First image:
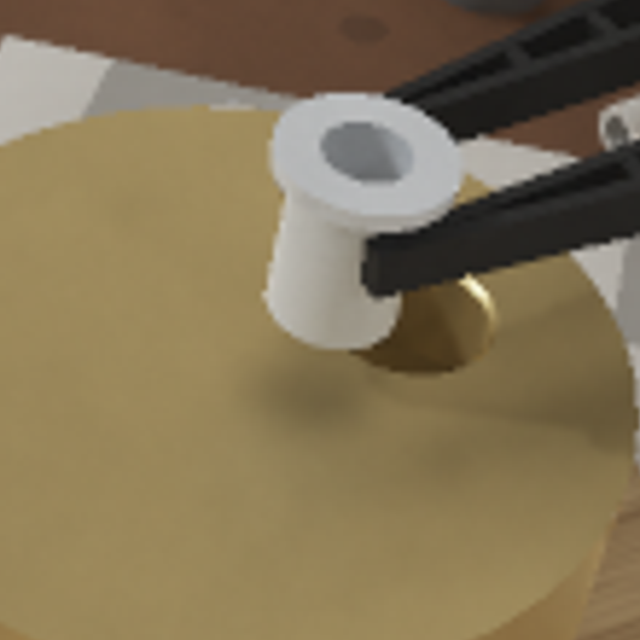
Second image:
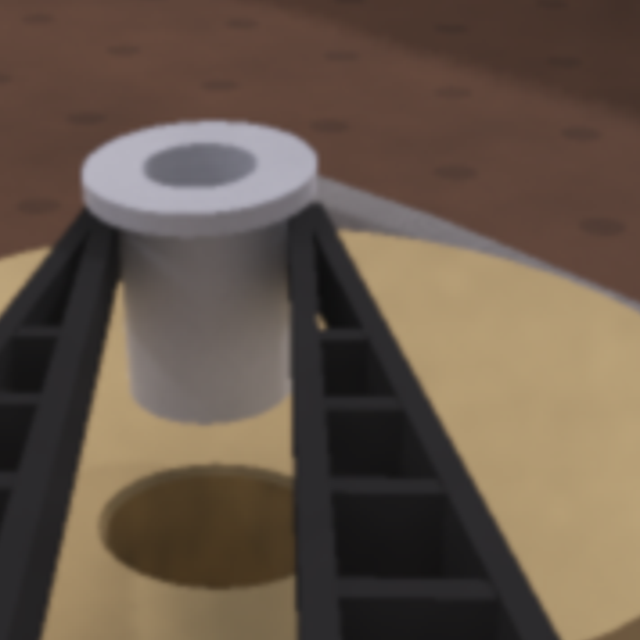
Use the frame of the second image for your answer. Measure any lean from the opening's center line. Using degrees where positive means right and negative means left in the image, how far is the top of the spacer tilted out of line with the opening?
-2°
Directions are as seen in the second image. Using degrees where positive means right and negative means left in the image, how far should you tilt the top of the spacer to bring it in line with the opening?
2°
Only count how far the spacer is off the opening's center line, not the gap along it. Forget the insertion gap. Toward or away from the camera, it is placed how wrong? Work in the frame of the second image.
Too far away from the camera
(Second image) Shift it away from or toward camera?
Toward
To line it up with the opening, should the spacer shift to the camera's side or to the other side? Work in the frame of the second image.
the camera's side
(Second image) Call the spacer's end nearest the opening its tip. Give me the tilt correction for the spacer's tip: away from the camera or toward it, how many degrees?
Toward the camera, 3°
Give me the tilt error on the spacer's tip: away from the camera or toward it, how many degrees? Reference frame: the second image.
Away from the camera, 3°
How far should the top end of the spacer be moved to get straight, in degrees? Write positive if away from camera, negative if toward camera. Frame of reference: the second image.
+3°
